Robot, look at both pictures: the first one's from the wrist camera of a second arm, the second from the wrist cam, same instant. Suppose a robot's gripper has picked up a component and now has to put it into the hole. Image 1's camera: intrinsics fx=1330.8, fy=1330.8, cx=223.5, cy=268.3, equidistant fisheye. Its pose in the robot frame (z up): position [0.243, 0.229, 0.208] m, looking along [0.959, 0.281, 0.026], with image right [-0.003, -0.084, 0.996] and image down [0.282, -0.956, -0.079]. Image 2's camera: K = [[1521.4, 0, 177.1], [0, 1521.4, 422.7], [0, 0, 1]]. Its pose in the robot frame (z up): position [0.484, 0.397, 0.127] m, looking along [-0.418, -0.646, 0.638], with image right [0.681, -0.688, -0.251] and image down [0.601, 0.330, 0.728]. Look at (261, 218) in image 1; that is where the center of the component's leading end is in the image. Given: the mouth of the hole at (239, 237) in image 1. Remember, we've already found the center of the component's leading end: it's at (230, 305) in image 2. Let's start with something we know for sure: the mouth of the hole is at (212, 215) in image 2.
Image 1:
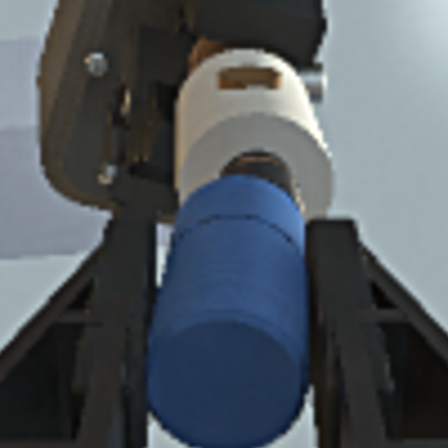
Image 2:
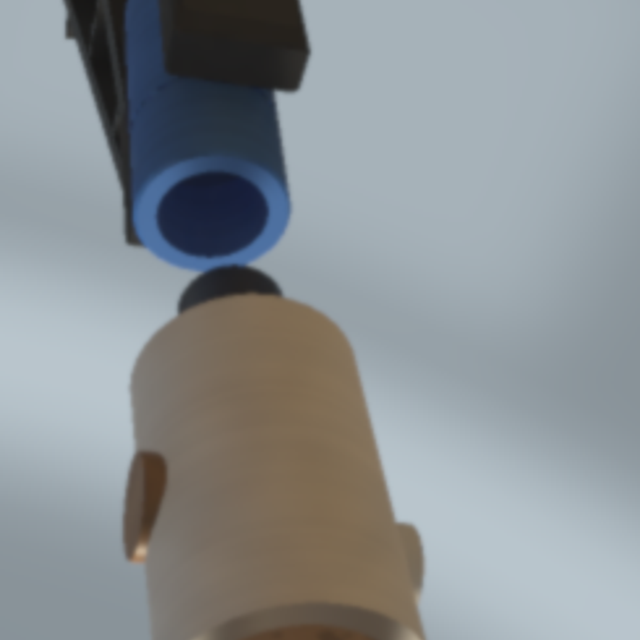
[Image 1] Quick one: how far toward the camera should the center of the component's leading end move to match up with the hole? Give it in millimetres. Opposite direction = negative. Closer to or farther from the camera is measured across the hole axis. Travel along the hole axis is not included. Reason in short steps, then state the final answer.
Image 1: leading end at (261, 218), hole at (239, 237)
Image 2: leading end at (230, 305), hole at (212, 215)
Let g be the gap along the axis, d the offset away from image 1's camera, and s the offset to the right in image 1
s ≈ 2.7 mm
In image 1 it looks 2.8 mm out along the axis: 0.39 g - 0.92 d + 0.02 s = 2.8
In image 2 it looks 9.4 mm out along the axis: 0.65 g + 0.16 d + 0.74 s = 9.4
Solving: g = 11.0 mm, d = 1.7 mm
Final answer: 1.7
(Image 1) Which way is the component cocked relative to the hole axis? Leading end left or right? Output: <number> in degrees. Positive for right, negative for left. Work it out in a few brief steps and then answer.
Leading end at (261, 218)
50 mm back along its center line: (242, 113)
If it were straight, that would be at (268, 108)
The difference has a component of 25.5 px left
At about 5.87 px/mm, that's 25.5 / 5.87 = 4.3 mm
Its tail end leans asin(4.3 / 50) = 5° that way, so its leading end points right
Final answer: 5
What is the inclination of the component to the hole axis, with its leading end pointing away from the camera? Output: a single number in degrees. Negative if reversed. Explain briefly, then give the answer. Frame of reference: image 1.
Leading end at (261, 218)
50 mm back along its center line: (242, 113)
If it were straight, that would be at (268, 108)
The difference has a component of 7.0 px away from the camera
At about 5.58 px/mm, that's 7.0 / 5.58 = 1.3 mm
Its tail end leans asin(1.3 / 50) = 1° that way, so its leading end points toward the camera
Final answer: -1
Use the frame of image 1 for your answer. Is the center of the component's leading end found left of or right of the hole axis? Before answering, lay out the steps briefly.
Leading end at (261, 218), hole at (239, 237)
Gap along the axis ≈ 10.9 mm
Pushed straight in, it lands at (259, 250)
Its miss has a component of 21.4 px right
Scale that way ≈ 7.84 px/mm
Offset = 21.4 / 7.84 = 2.7 mm
Final answer: right
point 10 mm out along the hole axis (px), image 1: (242, 208)
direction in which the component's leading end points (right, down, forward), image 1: [0.04, 0.39, -0.92]
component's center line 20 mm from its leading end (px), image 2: (252, 437)
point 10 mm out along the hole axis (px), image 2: (218, 278)
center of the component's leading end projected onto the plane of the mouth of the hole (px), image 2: (223, 235)
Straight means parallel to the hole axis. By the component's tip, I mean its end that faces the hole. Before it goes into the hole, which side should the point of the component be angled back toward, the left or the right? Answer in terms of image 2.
It should be angled back toward the right.
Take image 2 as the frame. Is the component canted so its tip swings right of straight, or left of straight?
Left
